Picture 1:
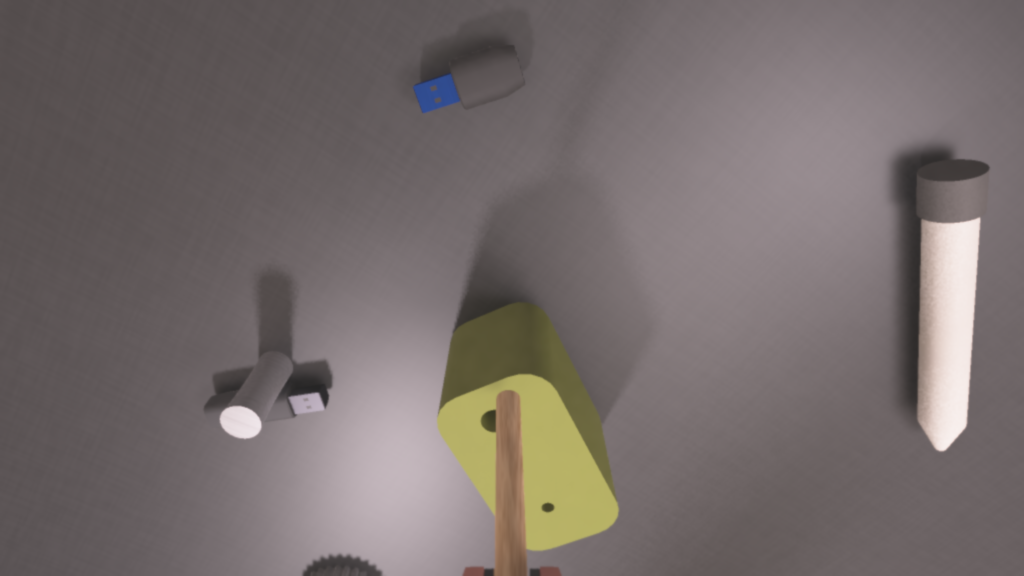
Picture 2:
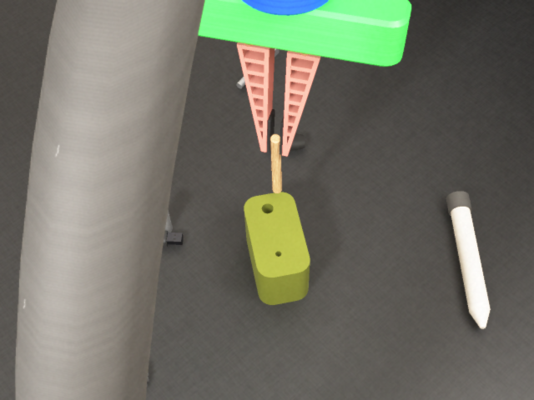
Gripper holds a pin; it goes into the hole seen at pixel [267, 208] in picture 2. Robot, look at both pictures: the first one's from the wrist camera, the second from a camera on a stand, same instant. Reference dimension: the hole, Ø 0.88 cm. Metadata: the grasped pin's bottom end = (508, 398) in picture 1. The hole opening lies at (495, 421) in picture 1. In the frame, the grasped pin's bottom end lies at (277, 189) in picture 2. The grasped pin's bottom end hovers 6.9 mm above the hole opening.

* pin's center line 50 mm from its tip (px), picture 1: (510, 557)
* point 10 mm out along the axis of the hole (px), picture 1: (494, 443)
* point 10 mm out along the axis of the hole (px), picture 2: (267, 201)
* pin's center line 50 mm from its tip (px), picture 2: (276, 155)
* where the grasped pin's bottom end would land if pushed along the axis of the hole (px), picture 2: (277, 194)
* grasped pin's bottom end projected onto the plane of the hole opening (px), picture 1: (508, 383)
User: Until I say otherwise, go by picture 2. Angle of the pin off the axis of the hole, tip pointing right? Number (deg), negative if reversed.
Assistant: +1
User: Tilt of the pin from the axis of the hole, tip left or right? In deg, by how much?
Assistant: right, 1°
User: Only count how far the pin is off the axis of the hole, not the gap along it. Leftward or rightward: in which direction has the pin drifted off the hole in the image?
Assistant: Rightward
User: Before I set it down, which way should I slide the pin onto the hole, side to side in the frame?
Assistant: Left
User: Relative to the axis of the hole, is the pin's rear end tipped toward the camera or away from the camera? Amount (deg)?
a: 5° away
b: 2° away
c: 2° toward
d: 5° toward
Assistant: d
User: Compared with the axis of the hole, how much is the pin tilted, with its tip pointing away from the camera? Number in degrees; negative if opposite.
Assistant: +5
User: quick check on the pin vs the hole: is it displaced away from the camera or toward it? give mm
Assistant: away from the camera, 12.3 mm
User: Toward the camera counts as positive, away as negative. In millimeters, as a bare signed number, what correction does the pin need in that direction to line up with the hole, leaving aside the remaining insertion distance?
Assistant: 12.3
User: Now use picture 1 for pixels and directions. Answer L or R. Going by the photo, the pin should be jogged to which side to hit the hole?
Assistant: L
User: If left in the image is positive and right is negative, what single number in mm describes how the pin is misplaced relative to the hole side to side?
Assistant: -3.7 mm
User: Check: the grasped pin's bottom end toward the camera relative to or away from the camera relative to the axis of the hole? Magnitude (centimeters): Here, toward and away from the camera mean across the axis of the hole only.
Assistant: toward, 1.39 cm
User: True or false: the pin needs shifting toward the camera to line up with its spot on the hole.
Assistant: False
